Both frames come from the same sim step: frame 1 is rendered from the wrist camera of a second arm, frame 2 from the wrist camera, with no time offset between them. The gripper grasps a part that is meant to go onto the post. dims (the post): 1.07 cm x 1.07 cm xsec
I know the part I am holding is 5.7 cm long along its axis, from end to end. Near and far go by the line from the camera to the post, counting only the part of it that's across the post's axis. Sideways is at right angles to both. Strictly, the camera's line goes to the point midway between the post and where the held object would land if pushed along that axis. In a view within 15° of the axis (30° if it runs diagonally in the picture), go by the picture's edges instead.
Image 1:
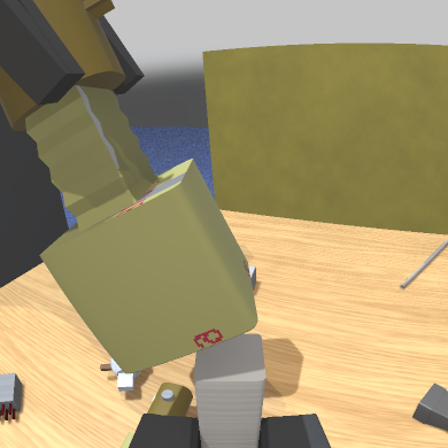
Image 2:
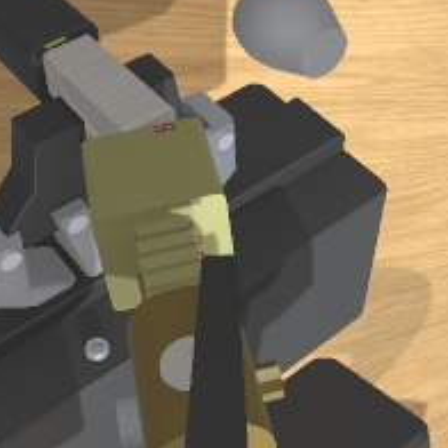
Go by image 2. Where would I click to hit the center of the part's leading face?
[150, 173]

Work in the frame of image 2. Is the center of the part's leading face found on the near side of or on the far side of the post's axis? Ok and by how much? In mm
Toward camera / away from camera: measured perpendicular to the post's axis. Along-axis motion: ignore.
4.1 mm to the near side

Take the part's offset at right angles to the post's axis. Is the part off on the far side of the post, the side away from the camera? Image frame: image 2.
No

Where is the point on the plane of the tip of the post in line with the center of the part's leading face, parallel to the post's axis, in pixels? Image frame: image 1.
[194, 348]

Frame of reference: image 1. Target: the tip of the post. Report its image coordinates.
[229, 356]

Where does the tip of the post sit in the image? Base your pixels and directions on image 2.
[152, 142]

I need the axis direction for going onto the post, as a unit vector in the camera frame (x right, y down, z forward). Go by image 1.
[0.00, 0.96, 0.30]

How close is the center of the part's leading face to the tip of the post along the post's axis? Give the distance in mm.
7.4 mm

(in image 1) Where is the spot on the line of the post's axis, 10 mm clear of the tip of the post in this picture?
[229, 308]

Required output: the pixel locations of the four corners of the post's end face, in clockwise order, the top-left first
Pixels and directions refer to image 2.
[125, 133], [175, 107], [177, 150], [130, 176]

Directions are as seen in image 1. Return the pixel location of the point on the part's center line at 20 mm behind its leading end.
[122, 199]

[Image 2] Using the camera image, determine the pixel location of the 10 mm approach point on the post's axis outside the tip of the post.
[185, 173]

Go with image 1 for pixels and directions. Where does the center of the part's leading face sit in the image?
[192, 314]

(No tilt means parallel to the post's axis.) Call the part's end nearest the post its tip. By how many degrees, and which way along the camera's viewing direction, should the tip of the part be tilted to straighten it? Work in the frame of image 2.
18° toward the camera

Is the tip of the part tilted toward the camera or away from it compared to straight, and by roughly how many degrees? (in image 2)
Away from the camera, 18°

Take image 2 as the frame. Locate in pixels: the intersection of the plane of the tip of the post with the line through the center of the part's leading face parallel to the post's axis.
[125, 149]

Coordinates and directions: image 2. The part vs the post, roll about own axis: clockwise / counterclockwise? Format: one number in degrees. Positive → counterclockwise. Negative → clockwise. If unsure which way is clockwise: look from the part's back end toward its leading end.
+3

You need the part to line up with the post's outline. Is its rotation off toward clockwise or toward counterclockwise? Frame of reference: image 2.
It's off toward counterclockwise.

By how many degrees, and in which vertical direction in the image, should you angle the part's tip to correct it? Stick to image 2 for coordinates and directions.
21° down

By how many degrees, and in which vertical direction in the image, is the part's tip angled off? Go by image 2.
21° up

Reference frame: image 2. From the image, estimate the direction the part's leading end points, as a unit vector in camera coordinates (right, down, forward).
[-0.21, -0.57, 0.79]

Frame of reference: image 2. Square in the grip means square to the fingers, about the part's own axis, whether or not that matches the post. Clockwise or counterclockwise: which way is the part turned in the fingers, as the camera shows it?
counterclockwise
